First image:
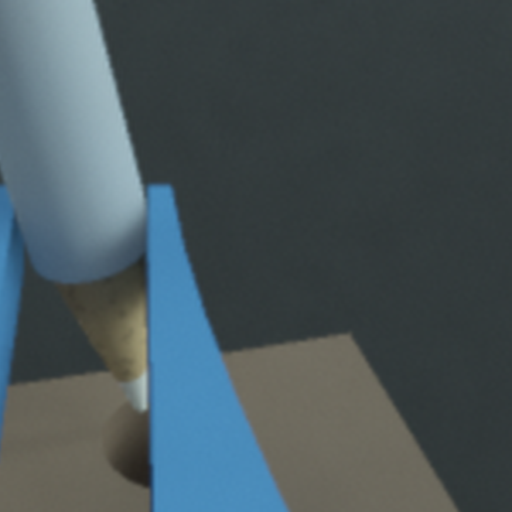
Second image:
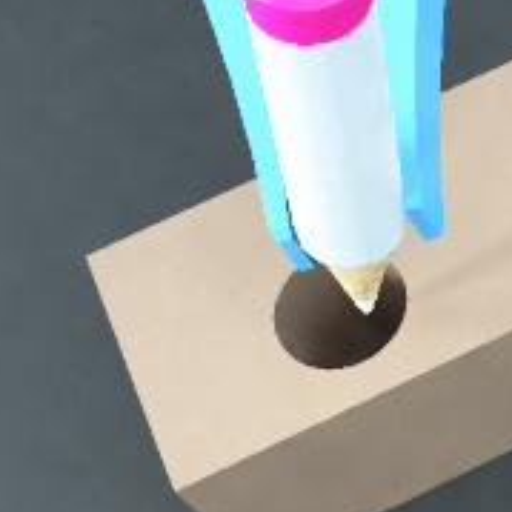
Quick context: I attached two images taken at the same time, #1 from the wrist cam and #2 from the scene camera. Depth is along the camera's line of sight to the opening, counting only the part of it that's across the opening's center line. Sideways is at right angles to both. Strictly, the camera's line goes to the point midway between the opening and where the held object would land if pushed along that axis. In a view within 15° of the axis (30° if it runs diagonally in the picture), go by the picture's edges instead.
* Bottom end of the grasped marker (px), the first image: (141, 407)
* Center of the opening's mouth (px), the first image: (176, 439)
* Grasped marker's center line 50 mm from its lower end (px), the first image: (49, 101)
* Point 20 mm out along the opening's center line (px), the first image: (179, 329)
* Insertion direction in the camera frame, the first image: [0.00, 0.84, 0.55]
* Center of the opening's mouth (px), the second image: (340, 307)
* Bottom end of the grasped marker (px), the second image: (367, 308)
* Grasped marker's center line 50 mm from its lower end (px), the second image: (337, 148)
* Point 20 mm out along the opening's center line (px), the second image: (298, 255)
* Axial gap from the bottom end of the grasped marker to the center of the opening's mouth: 3.4 mm
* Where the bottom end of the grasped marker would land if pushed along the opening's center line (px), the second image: (373, 316)
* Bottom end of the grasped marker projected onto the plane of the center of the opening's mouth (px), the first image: (140, 425)
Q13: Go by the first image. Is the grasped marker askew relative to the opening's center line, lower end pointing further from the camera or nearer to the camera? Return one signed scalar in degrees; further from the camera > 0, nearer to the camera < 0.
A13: +1
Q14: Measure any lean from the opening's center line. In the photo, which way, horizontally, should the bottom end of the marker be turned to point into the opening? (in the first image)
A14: Left
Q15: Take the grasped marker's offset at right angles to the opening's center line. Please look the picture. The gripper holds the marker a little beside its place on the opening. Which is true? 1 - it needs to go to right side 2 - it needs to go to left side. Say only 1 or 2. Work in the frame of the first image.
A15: 1
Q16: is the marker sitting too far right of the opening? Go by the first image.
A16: no
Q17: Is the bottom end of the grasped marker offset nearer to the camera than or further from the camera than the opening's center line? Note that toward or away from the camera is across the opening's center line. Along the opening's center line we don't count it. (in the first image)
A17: Further
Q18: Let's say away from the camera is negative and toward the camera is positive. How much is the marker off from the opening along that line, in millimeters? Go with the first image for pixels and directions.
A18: -2.9 mm
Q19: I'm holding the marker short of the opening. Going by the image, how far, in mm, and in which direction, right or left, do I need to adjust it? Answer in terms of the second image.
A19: 3.2 mm, left
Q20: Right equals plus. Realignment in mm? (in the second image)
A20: -3.2 mm
